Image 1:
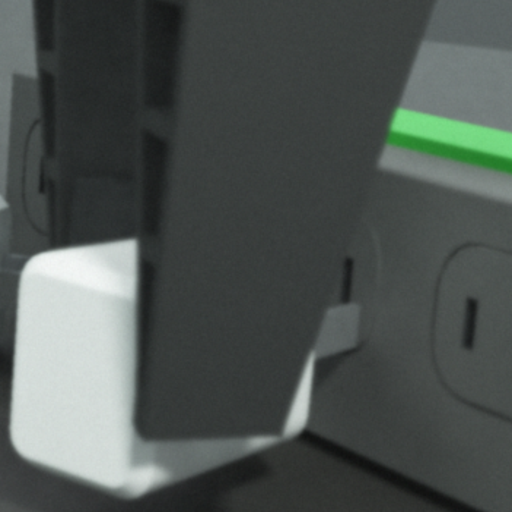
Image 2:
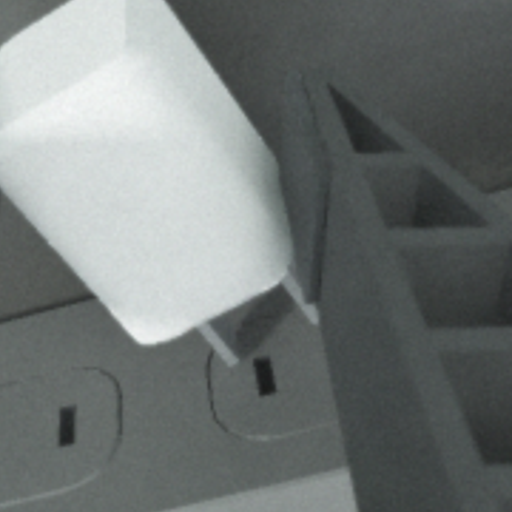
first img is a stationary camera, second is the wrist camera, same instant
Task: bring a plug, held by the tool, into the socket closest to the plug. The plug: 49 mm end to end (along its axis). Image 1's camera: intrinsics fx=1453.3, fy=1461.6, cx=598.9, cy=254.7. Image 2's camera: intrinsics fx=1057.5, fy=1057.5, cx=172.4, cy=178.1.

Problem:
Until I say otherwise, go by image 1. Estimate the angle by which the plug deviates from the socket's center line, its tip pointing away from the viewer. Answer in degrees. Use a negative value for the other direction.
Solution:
16
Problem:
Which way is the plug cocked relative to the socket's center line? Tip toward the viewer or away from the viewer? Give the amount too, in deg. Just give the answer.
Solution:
16° away
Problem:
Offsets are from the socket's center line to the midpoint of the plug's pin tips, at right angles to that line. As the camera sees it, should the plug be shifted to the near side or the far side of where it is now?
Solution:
the far side
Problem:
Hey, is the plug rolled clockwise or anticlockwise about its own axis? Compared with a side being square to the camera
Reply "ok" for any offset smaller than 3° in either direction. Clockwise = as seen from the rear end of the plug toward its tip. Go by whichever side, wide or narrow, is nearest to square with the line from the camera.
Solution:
Clockwise
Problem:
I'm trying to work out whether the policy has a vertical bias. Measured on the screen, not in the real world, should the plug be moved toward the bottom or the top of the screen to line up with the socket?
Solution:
Top
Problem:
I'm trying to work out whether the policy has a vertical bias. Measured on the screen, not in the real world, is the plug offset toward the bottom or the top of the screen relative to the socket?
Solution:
Bottom
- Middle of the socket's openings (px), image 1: (320, 271)
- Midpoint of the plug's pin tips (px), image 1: (320, 315)
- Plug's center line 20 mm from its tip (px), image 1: (233, 337)
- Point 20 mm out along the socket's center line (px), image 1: (206, 278)
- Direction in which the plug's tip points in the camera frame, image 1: [0.42, -0.12, 0.90]
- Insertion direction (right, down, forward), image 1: [0.66, -0.04, 0.75]
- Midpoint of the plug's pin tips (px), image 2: (274, 329)
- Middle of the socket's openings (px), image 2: (312, 363)
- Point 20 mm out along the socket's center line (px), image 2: (277, 245)
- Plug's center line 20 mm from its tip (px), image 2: (194, 228)
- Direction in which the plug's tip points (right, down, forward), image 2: [0.54, 0.69, 0.47]
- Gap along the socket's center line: 0.002 m
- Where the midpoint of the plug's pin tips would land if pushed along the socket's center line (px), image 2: (278, 340)
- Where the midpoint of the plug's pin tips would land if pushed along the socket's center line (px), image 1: (331, 314)
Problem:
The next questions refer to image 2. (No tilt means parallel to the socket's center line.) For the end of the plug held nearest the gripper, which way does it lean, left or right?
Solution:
left
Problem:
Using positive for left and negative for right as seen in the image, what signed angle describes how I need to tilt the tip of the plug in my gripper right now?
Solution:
17°
